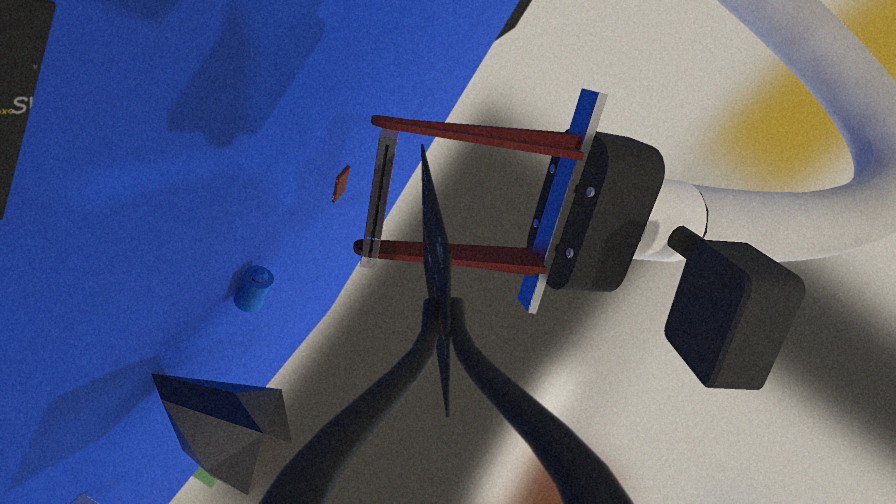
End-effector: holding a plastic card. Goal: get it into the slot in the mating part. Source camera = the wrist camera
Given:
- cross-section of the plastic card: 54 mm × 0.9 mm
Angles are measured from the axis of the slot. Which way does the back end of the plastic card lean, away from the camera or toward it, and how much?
Away from the camera, 5 degrees.

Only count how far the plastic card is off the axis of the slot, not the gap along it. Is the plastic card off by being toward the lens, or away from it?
Toward the lens, 4.3 mm.

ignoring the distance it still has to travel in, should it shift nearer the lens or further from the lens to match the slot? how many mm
further from the lens, 4.3 mm

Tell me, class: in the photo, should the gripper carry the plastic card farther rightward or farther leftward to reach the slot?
It should carry it farther leftward.

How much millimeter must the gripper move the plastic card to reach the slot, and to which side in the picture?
19.3 mm to the left

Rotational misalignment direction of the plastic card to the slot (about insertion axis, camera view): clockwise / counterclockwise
counterclockwise

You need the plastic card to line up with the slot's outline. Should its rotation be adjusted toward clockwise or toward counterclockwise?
It should be adjusted toward clockwise.

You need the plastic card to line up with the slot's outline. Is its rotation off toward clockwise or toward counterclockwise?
It's off toward counterclockwise.

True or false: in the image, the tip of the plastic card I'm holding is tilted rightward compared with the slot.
False
